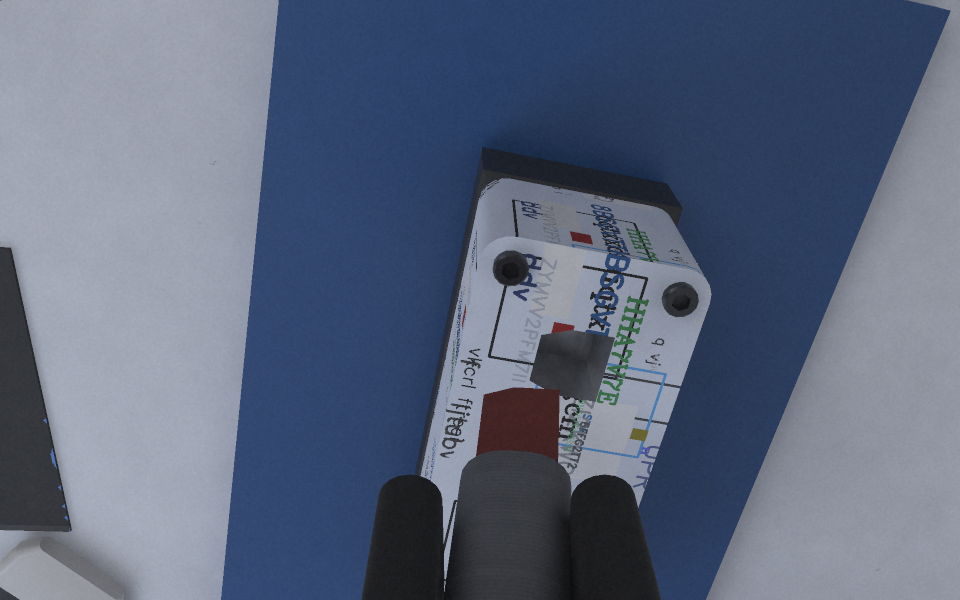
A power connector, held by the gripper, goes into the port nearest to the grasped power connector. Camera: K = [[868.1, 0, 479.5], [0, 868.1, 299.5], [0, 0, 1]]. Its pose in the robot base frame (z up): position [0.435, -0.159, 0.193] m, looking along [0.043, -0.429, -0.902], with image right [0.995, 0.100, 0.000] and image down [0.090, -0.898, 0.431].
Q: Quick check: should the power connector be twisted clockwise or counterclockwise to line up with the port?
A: clockwise

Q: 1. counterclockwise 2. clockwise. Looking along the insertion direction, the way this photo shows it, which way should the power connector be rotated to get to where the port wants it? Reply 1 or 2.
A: 2

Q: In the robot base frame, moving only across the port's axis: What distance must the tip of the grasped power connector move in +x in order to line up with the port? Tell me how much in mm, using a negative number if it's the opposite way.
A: 9

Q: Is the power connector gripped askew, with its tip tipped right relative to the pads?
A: yes

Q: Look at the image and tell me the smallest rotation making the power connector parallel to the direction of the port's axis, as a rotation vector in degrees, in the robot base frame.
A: [-11, 4, 0]

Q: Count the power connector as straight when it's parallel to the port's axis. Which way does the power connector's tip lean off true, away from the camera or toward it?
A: Toward

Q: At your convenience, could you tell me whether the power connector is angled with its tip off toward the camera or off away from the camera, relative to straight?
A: Toward

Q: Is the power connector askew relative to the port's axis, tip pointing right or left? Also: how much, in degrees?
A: 7° right

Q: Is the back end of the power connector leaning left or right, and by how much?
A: Left, 7°

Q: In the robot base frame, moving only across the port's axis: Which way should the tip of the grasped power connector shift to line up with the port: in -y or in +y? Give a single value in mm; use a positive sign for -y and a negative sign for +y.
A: -2

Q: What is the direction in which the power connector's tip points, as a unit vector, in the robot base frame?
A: [0.07, 0.19, -0.98]

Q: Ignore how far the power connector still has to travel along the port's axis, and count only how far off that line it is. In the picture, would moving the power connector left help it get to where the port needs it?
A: No

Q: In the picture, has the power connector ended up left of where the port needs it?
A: Yes

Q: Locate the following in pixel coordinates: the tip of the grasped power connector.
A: (520, 415)

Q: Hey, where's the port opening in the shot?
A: (570, 364)

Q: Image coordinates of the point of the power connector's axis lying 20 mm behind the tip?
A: (513, 511)

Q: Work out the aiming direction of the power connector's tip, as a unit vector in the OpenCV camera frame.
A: [0.09, -0.59, 0.81]

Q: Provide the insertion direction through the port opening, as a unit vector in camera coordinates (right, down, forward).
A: [0.00, -0.43, 0.90]

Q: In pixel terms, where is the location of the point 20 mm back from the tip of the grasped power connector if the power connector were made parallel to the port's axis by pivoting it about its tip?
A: (526, 492)

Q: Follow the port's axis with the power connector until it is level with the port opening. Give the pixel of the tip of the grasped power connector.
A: (517, 371)
